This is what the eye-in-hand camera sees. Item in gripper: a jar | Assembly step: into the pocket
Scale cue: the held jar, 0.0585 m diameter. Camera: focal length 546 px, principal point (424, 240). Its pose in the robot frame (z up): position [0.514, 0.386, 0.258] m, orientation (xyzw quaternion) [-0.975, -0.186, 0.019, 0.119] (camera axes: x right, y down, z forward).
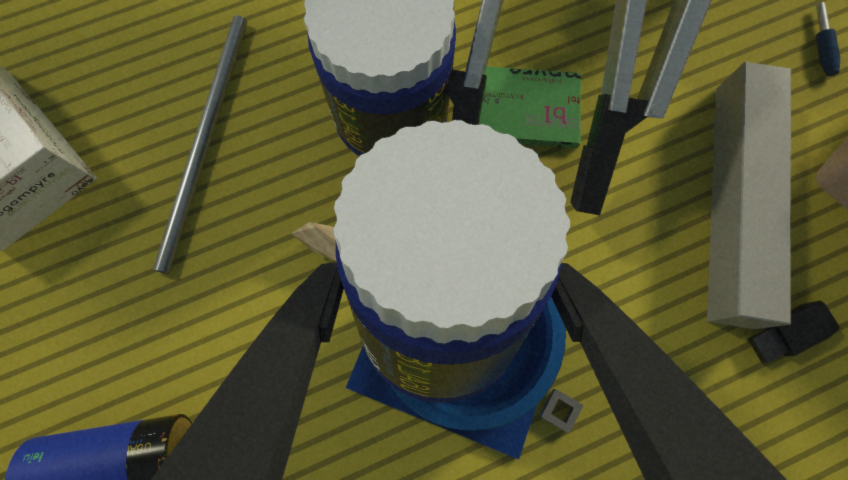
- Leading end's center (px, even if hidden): (439, 322)
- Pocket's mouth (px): (470, 329)
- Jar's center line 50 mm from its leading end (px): (445, 269)
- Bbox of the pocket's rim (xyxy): [392, 253, 547, 410]
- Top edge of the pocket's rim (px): (468, 253)
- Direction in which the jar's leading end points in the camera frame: [-0.01, 0.45, 0.90]

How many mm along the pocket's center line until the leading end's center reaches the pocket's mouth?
Hard to tell when looking along the axis: roughly 7 to 30 mm. A side view would settle it.
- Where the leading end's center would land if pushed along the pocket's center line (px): (438, 326)
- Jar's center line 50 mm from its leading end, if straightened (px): (445, 306)

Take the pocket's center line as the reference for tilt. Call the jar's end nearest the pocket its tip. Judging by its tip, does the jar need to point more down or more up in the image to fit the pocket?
up

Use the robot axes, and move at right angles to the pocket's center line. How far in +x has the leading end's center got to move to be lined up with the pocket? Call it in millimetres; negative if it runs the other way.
12.4

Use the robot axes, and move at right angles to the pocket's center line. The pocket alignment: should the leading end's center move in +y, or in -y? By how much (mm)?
+y, 3.5 mm

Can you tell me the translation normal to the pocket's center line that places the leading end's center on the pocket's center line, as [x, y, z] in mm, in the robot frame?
[12.4, 3.5, 0.0]

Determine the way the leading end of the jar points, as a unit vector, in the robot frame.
[0.08, -0.20, -0.98]
